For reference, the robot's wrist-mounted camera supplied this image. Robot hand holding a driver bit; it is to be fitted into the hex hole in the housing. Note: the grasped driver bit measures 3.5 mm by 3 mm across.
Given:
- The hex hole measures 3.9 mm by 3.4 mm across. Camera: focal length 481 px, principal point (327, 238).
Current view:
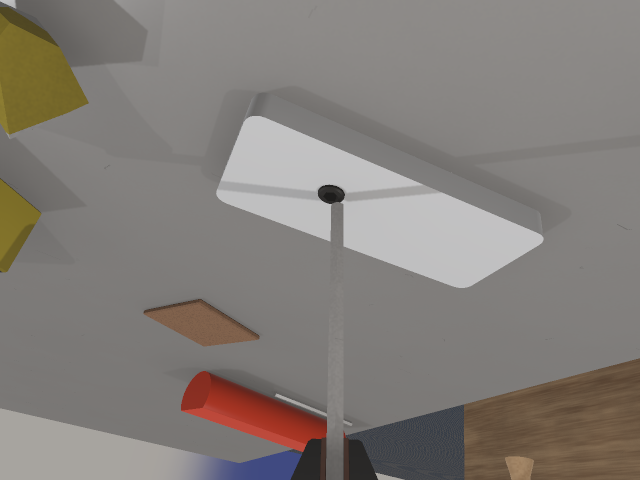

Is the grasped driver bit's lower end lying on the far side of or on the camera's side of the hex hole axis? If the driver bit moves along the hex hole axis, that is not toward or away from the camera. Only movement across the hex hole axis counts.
Far side
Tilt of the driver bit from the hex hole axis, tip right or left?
Left
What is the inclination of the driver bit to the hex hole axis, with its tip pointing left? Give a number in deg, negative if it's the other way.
7
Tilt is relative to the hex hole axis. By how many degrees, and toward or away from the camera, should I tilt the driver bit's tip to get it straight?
2 degrees, toward the camera.
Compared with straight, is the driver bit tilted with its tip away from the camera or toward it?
It's tilted with its tip away from the camera.
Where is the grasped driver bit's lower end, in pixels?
(337, 205)
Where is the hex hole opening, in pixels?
(330, 196)
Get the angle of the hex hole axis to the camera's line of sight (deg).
52°
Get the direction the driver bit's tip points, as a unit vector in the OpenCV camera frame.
[0.02, -0.82, 0.57]
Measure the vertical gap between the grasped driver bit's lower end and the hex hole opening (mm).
1 mm
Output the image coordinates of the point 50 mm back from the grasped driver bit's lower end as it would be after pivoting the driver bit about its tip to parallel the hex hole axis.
(302, 411)
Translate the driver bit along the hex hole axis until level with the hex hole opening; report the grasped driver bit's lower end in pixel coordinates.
(338, 201)
